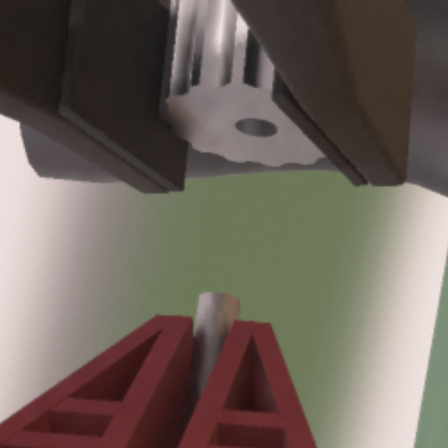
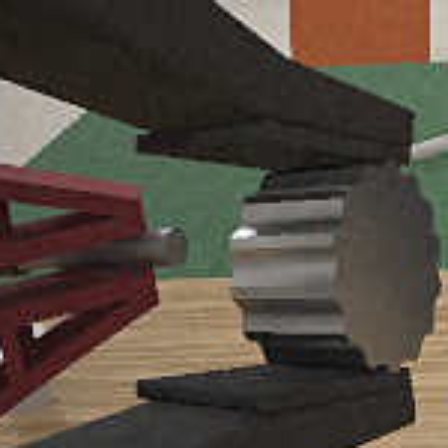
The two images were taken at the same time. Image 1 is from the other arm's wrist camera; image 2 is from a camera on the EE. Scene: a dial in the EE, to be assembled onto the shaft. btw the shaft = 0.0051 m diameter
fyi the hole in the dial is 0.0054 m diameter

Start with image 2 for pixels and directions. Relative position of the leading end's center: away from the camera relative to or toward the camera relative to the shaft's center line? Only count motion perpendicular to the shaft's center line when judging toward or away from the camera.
Toward
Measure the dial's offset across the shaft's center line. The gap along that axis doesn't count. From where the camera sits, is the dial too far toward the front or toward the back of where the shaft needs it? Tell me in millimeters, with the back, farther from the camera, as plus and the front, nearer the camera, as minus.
-2 mm
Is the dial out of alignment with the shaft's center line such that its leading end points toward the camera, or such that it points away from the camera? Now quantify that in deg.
3.0° away
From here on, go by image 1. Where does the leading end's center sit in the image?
[256, 127]
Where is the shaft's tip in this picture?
[219, 299]
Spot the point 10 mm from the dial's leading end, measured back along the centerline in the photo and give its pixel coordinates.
[263, 53]
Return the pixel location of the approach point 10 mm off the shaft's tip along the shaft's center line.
[229, 223]
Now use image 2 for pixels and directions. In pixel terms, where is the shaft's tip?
[176, 247]
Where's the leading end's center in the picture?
[291, 268]
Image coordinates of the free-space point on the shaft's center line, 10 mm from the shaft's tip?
[230, 244]
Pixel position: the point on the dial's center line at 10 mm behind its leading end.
[355, 267]
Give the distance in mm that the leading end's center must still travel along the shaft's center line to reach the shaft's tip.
22 mm
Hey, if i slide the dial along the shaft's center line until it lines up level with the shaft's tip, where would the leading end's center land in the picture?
[168, 271]
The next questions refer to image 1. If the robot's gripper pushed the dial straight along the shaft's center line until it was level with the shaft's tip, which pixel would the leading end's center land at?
[237, 293]
